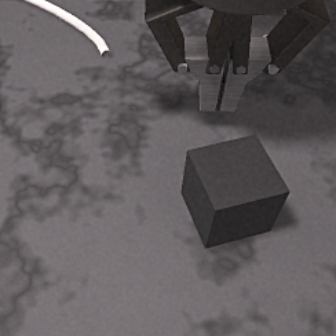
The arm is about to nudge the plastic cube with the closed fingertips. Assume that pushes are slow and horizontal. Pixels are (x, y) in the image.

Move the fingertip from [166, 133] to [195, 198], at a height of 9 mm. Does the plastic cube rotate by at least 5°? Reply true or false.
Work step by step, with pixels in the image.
In the image, it goes mostly down.
The center of mass is at [230, 192]. Projected to the push's height, it's at [227, 200].
The push's line passes left of the center of mass.
Pushing down, left of the center of mass, turns it counterclockwise.
Answer: true
